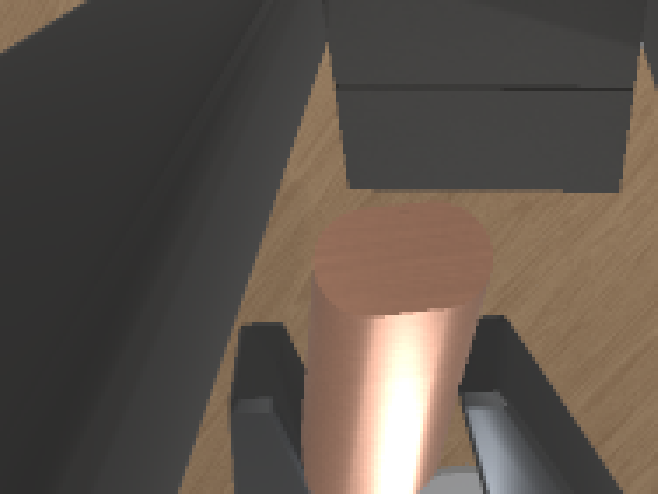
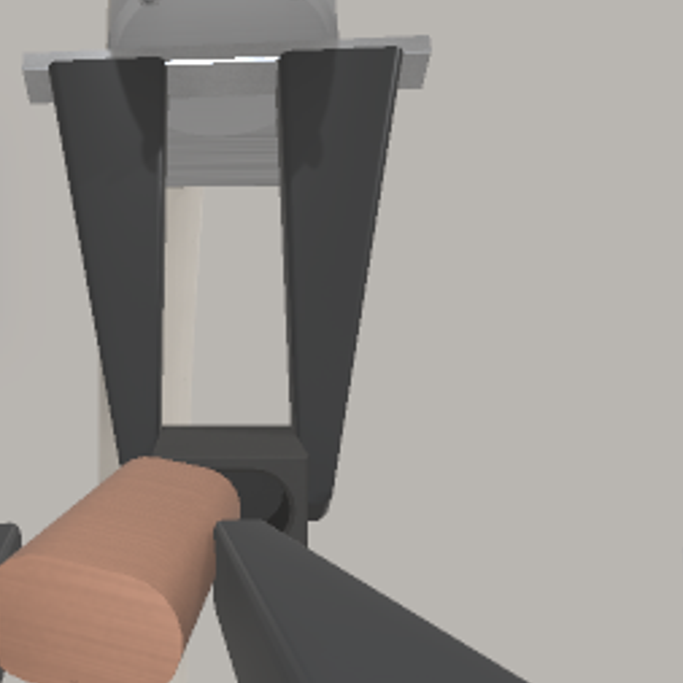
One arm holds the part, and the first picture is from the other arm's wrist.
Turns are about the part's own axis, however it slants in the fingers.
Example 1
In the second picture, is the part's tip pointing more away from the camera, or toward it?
Away
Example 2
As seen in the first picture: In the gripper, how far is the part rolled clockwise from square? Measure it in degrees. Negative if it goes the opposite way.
-11
